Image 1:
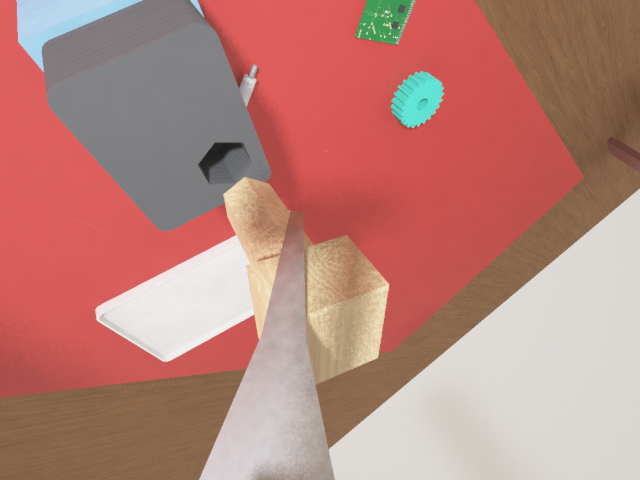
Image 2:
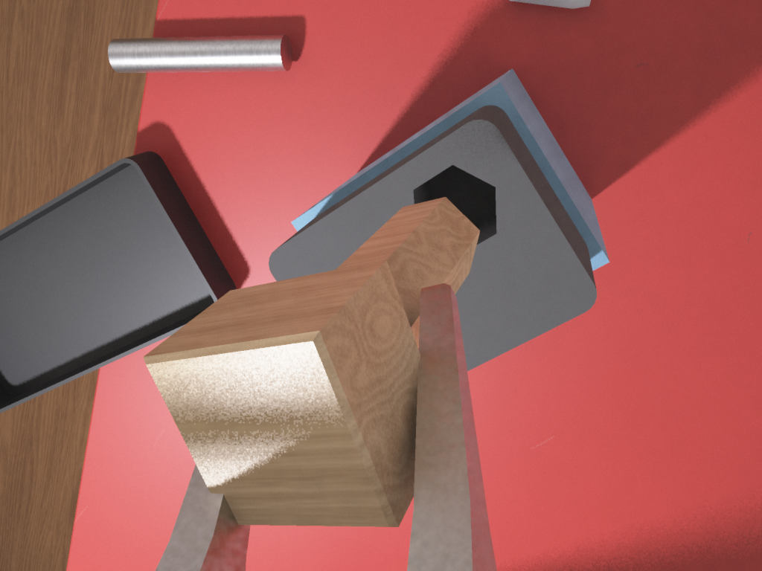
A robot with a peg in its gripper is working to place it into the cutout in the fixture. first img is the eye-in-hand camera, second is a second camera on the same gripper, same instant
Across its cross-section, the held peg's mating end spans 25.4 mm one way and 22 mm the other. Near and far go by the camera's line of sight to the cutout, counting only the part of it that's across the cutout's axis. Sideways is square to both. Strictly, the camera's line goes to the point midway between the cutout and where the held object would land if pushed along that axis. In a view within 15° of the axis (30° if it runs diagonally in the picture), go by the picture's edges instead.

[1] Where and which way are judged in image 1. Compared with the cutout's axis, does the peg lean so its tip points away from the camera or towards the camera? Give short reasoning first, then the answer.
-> Tip at [247, 199]
50 mm back along its center line: [286, 263]
If it were straight, that would be at [292, 277]
The difference has a component of 13.3 px towards the camera
At about 1.38 px/mm, that's 13.3 / 1.38 = 9.6 mm
Its rear end leans asin(9.6 / 50) = 11° that way, so its tip points away from the camera
Final answer: Away

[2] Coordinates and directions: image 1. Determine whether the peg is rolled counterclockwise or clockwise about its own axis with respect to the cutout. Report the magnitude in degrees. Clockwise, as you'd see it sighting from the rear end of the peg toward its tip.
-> Clockwise, 16 deg

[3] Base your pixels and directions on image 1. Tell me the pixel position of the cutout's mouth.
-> [225, 164]

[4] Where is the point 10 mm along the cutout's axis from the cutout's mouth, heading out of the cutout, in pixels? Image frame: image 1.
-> [232, 175]

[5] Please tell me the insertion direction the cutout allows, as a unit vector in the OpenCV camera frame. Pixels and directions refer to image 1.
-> [-0.46, -0.68, 0.57]

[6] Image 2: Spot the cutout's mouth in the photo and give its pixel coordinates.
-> [454, 211]

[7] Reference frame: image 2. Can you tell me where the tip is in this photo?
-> [436, 239]

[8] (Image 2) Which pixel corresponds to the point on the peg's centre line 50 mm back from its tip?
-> [364, 324]

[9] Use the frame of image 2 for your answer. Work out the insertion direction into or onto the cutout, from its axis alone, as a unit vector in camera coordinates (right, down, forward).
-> [0.22, -0.34, 0.92]

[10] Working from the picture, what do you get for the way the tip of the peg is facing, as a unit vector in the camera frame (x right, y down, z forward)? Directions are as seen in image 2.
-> [0.37, -0.42, 0.83]

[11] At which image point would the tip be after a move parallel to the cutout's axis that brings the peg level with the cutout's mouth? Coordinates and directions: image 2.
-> [451, 211]

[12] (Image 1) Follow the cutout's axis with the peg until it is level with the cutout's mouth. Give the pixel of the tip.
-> [226, 162]

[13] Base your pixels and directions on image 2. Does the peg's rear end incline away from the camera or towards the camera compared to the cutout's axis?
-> Away

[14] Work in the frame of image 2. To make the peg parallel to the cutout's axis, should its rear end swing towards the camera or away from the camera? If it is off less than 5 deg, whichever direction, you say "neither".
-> Towards

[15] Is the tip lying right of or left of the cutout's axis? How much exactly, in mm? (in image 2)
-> Left, 1.0 mm

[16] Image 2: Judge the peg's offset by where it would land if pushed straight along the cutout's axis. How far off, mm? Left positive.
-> 1.0 mm
